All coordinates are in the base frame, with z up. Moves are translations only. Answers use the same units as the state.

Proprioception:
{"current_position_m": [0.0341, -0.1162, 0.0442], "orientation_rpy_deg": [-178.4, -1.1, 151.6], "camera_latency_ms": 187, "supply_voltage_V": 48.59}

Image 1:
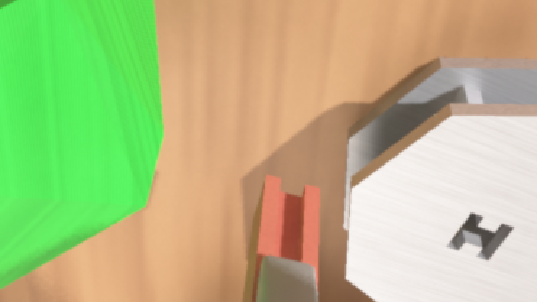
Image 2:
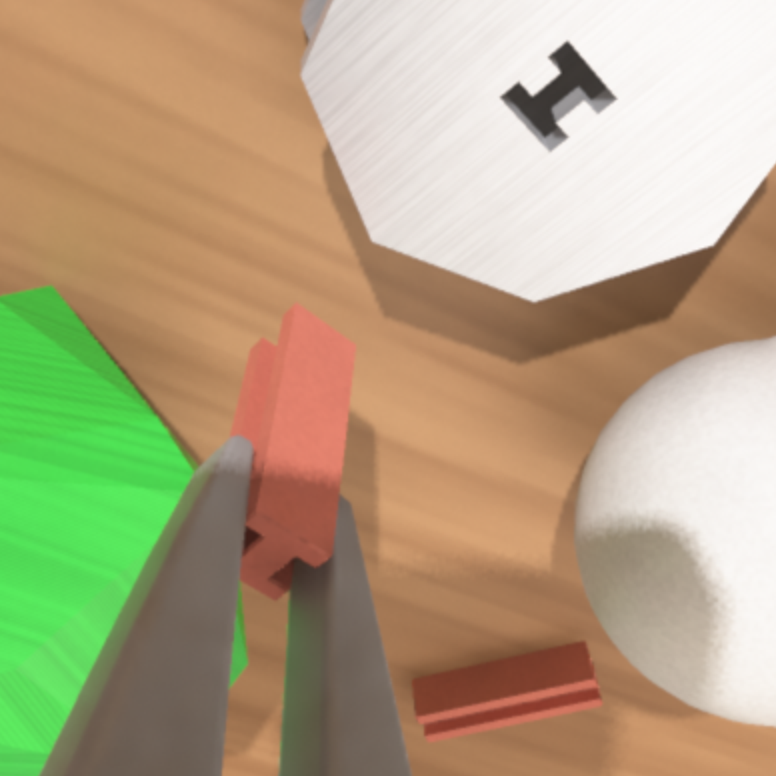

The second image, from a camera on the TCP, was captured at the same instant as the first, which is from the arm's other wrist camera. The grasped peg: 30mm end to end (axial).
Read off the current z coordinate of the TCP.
0.0442 m
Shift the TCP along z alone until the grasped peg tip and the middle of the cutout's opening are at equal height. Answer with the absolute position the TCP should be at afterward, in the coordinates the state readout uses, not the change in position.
[0.0341, -0.1162, 0.0365]
